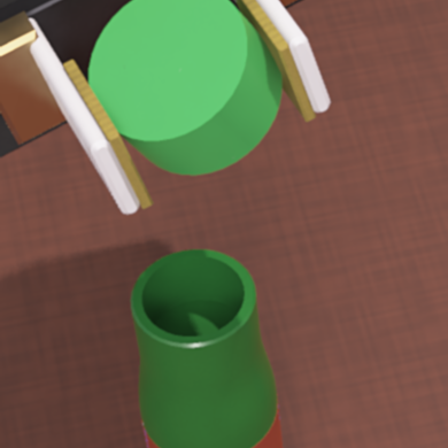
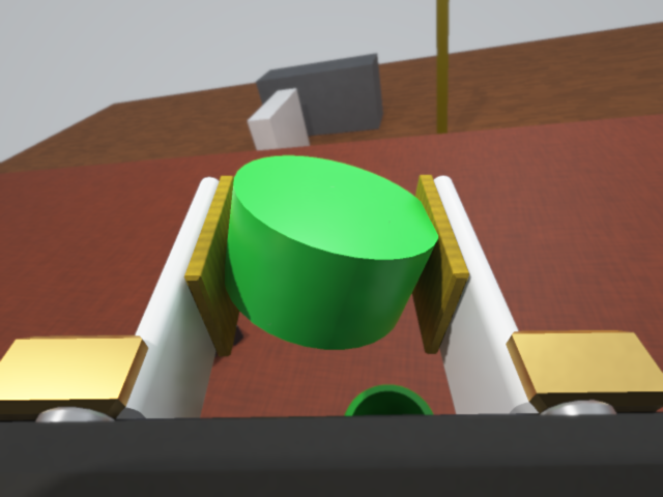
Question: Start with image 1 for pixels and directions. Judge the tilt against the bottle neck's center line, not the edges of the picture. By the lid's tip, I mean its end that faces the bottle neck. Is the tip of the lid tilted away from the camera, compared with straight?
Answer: Yes

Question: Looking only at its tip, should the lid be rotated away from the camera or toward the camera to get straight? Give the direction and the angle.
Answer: Toward the camera, 13.7°

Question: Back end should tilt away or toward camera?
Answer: away

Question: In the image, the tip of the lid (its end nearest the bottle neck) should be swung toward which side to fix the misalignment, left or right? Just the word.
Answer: left

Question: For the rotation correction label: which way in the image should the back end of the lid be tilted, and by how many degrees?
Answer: Right, 21.5°

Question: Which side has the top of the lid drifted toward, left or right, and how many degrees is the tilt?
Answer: Left, 21.5°

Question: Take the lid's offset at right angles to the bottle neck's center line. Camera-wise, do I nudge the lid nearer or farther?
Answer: nearer

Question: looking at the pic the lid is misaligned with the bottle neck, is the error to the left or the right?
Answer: to the right
